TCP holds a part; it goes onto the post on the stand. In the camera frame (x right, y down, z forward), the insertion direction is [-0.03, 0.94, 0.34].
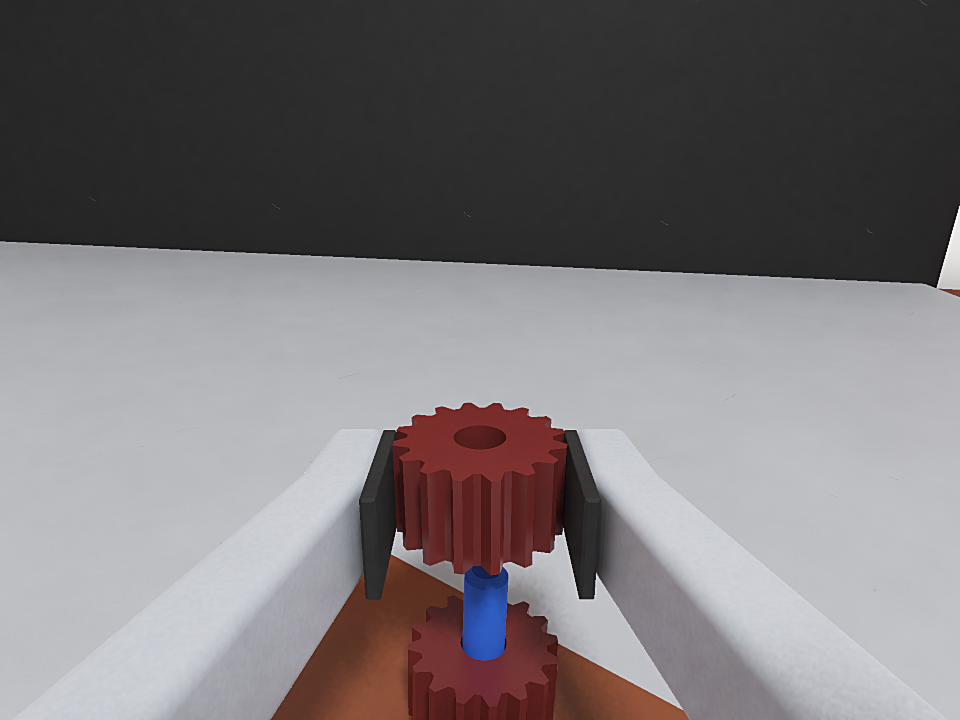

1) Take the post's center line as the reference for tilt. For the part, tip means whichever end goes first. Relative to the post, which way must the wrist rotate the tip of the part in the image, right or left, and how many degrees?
Left, 2 degrees
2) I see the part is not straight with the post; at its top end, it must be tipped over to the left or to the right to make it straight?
It must be tipped to the right.
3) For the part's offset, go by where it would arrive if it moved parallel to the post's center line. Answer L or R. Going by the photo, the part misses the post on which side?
L
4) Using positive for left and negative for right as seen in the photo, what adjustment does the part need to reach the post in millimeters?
-1.7 mm
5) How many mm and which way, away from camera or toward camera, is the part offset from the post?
1.4 mm toward the camera.
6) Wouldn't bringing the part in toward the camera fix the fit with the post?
No
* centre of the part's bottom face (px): [479, 521]
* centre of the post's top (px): [486, 569]
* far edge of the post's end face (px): [486, 560]
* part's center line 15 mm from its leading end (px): [479, 451]
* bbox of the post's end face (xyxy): [471, 560, 501, 579]
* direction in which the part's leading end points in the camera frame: [0.00, 0.94, 0.34]
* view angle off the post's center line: 52°
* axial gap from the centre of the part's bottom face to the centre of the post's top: 12.1 mm
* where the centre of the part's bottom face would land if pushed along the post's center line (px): [477, 573]
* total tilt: 2°
